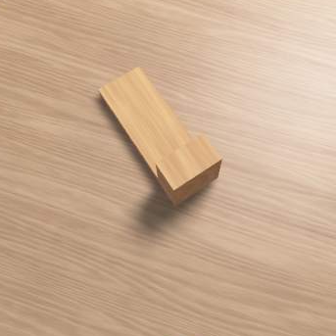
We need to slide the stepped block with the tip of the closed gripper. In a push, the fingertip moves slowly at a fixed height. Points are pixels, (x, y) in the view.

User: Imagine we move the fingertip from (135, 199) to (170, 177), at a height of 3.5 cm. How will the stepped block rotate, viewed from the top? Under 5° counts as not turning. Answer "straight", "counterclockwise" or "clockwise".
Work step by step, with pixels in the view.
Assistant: In the view, it goes mostly right.
The center of mass is at (169, 146). Projected to the push's height, it's at (168, 137).
The push's line passes below the center of mass.
Pushing right, below the center of mass, turns it counterclockwise.
Answer: counterclockwise
